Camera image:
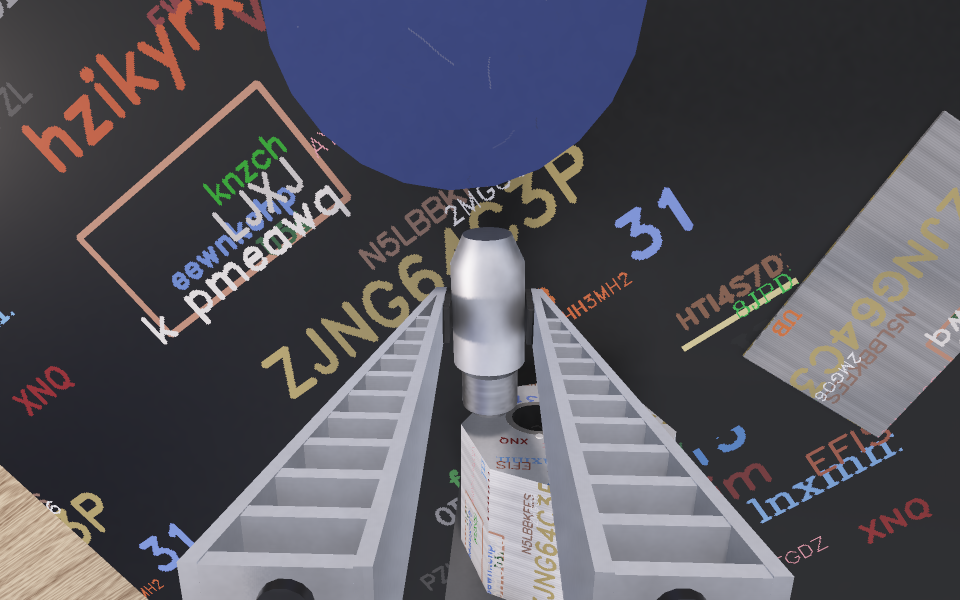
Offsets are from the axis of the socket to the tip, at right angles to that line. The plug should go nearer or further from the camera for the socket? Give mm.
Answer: Further, 10.8 mm.
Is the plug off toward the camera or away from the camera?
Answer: toward the camera
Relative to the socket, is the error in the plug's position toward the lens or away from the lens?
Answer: Toward the lens
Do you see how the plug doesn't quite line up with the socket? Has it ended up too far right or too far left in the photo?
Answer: It's ended up too far left.
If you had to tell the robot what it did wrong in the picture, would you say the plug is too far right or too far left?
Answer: I'd say it's too far left.
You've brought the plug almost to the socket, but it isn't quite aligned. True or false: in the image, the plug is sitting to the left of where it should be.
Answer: True
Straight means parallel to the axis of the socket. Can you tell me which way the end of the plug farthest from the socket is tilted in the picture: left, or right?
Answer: Left
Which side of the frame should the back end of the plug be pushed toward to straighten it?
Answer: Right
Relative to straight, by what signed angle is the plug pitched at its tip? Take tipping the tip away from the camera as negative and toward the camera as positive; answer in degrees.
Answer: -2°
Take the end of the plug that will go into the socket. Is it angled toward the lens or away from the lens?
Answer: Away from the lens
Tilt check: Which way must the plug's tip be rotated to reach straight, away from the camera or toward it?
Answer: The tip must be rotated 2° toward the camera.
